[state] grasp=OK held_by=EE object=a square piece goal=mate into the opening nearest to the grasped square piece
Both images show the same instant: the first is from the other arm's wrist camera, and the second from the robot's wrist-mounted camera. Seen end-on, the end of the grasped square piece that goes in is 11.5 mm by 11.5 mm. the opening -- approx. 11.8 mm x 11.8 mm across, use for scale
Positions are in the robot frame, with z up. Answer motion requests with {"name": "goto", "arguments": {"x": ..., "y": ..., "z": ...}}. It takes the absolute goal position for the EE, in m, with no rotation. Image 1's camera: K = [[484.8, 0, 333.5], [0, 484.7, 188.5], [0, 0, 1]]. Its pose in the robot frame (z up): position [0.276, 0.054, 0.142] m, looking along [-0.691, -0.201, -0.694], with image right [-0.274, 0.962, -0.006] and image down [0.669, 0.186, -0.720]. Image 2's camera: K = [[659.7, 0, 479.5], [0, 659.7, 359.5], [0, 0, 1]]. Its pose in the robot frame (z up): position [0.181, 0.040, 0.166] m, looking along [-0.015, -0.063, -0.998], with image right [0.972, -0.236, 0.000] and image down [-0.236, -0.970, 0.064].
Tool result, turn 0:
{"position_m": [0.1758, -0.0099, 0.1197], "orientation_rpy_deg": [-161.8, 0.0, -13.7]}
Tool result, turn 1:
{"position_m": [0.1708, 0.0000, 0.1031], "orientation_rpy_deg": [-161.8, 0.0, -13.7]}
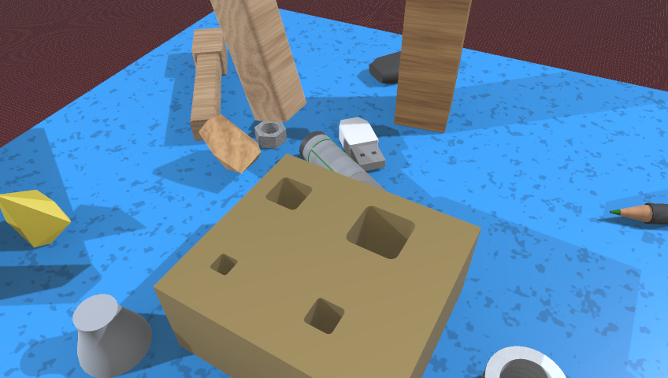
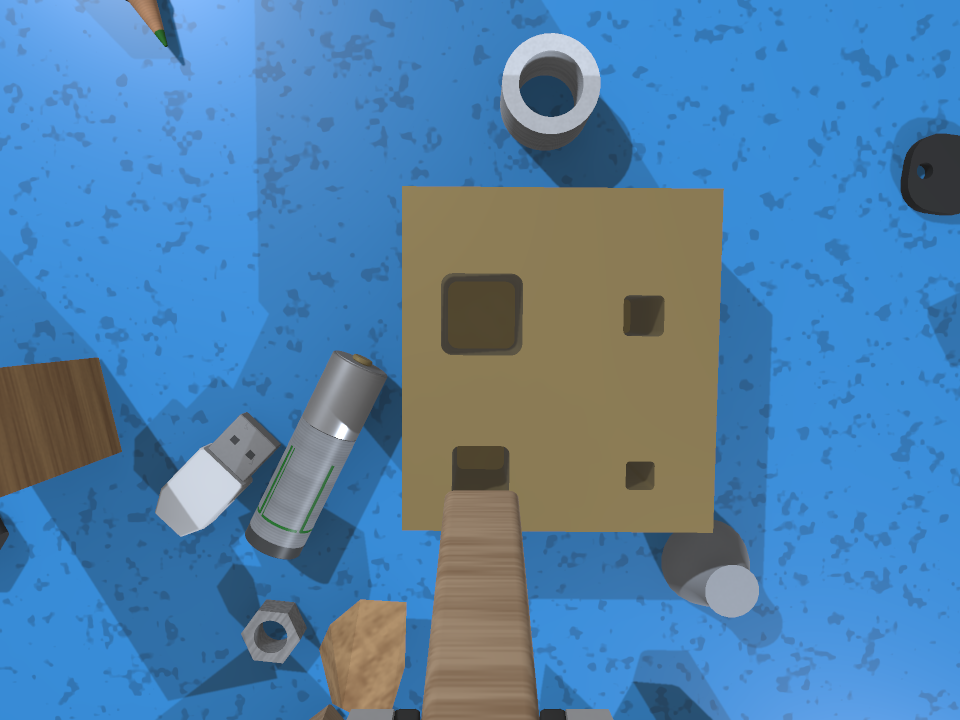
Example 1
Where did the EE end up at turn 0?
[0.1758, -0.0099, 0.1197]
